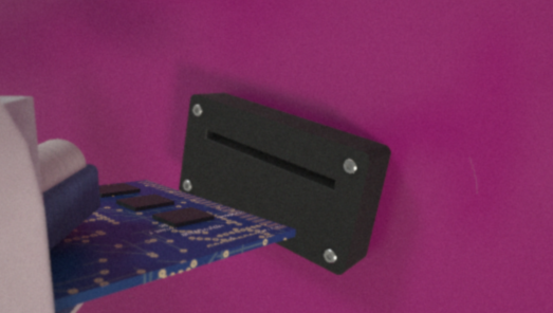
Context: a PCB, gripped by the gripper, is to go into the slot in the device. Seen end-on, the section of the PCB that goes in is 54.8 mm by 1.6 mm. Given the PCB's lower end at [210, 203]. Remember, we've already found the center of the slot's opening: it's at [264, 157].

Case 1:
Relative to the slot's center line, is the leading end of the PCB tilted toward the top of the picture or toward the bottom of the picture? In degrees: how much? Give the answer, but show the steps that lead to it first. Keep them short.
Leading end at [210, 203]
30 mm back along its center line: [97, 224]
If it were straight, that would be at [103, 238]
The difference has a component of 15.0 px toward the top of the picture
At about 5.03 px/mm, that's 15.0 / 5.03 = 3.0 mm
Its rear end leans asin(3.0 / 30) = 6° that way, so its leading end points toward the bottom of the picture
So: 6° down

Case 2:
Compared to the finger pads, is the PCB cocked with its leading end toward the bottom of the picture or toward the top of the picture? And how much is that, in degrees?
8° down

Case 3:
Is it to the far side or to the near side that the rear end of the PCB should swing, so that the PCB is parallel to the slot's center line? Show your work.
If it were straight, the PCB would be seen about 47° from end-on
It's seen about 49° from end-on
Its rear end leans 49 - 47 = 2° to the far side, so its leading end points to the near side
So: Near side

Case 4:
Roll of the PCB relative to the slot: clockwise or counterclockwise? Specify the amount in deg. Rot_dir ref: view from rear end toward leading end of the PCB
9° counterclockwise

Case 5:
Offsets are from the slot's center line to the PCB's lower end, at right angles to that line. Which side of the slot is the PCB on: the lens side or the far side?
the lens side
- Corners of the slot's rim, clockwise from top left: [206, 130], [335, 180], [333, 189], [205, 138]
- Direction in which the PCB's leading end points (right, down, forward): [0.63, -0.01, 0.78]
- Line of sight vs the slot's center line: 39°
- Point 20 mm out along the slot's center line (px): [224, 166]
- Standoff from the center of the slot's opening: 43.0 mm
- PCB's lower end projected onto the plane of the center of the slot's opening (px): [303, 173]
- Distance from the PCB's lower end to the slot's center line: 16.6 mm
